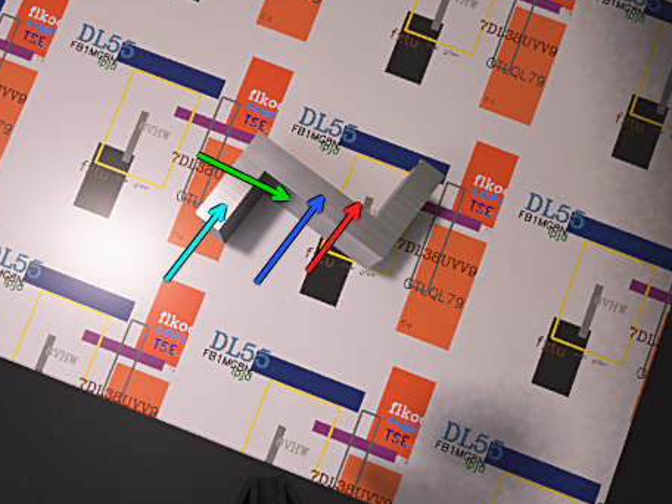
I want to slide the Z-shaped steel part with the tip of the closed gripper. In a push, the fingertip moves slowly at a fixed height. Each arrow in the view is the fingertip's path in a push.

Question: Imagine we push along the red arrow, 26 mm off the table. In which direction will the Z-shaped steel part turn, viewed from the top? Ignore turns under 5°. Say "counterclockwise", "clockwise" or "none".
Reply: counterclockwise

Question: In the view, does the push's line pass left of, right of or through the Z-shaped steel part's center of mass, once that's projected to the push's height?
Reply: Right of it

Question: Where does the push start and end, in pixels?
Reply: From (309, 269) to (358, 205)
